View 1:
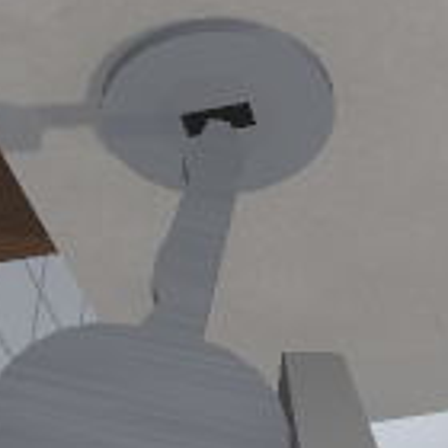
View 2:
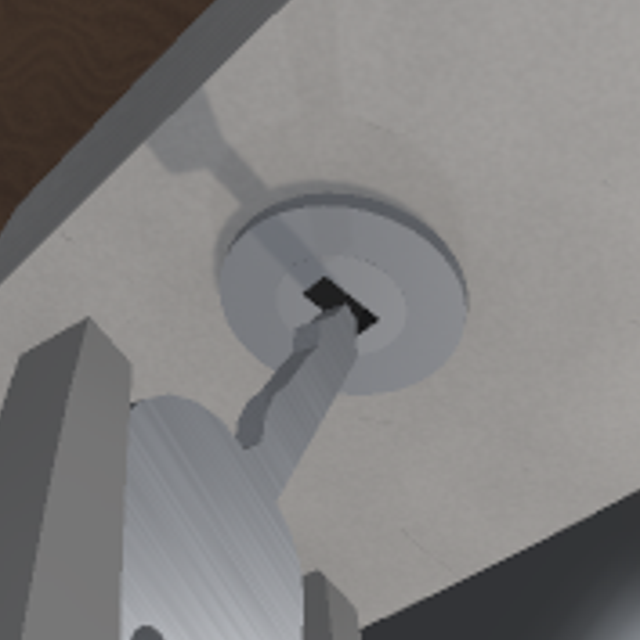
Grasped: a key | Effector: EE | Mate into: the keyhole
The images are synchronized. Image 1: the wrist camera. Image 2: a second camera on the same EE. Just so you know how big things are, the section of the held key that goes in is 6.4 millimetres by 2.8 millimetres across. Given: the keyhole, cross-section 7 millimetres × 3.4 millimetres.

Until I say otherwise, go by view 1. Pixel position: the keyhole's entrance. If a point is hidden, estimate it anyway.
x=218, y=119
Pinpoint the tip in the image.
x=218, y=129
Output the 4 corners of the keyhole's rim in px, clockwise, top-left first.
x=179, y=114, x=248, y=101, x=256, y=124, x=188, y=137
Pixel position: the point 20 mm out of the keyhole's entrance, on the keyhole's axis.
x=221, y=283
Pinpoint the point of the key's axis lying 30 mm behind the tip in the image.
x=148, y=395
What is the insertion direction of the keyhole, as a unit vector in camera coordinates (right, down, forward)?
[0.04, -0.72, 0.69]
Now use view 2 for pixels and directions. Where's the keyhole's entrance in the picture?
x=341, y=306
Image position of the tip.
x=338, y=316
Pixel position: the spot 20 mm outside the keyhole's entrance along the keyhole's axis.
x=300, y=464
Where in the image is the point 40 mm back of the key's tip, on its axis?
x=156, y=611
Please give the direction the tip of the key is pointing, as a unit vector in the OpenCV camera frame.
[0.39, -0.45, 0.80]
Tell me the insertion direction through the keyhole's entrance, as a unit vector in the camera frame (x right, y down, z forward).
[0.24, -0.59, 0.77]
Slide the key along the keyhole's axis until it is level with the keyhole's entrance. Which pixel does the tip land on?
x=341, y=306
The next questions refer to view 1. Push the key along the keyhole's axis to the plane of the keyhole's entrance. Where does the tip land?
x=217, y=119
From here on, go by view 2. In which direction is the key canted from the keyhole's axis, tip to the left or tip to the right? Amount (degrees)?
right, 10.0 deg
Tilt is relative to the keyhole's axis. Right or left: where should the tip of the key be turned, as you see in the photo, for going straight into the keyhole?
left
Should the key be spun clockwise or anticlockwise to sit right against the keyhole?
anticlockwise
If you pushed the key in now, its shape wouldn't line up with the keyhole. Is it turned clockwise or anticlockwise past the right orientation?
It's turned clockwise past it.
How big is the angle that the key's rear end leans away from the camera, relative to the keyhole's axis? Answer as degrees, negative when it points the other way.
-7.0
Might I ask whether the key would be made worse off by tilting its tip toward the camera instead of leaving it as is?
No
